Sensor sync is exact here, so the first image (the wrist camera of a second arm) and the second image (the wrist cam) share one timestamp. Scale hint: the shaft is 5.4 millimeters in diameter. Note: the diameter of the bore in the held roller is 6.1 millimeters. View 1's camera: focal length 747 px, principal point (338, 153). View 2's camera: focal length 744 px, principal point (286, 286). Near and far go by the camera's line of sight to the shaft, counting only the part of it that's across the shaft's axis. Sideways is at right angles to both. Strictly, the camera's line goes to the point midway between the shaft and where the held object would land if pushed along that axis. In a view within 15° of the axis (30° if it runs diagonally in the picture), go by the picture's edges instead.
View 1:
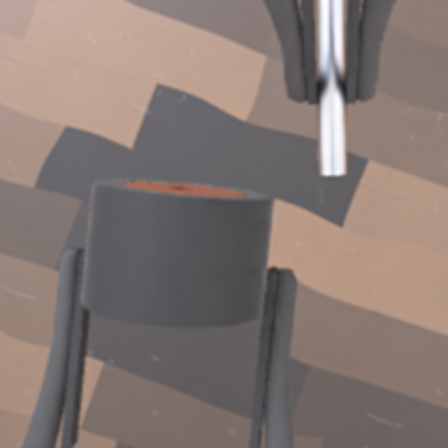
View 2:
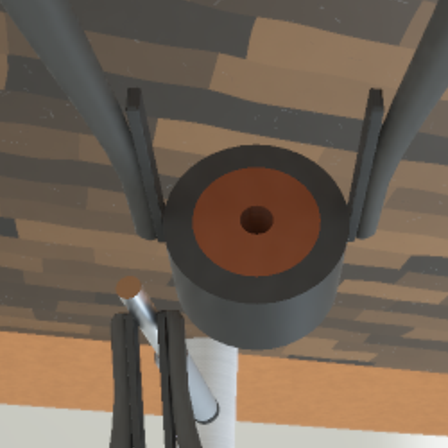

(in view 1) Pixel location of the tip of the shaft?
(332, 174)
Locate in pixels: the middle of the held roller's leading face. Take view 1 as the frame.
(185, 188)
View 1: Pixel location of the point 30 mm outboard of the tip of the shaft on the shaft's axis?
(334, 333)
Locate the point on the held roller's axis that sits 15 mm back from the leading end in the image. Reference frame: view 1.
(177, 268)
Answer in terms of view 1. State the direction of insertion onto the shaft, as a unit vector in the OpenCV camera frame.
[-0.01, -1.00, -0.01]
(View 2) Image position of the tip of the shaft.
(128, 287)
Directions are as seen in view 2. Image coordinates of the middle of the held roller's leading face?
(257, 275)
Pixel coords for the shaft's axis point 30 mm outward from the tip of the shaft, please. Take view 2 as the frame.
(81, 211)
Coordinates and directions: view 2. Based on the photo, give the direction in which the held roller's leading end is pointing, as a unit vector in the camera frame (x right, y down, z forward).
[-0.03, 0.45, 0.89]
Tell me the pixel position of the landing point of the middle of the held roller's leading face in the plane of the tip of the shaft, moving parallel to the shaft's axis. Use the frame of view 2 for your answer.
(258, 280)
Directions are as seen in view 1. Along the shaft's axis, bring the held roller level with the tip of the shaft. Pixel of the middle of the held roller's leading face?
(185, 176)
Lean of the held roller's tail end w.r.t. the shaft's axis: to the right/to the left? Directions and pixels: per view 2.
right
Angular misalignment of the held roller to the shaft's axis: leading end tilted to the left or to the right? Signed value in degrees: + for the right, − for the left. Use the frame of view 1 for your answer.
6.7
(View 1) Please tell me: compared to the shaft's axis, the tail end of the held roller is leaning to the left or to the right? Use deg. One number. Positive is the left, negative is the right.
6.7
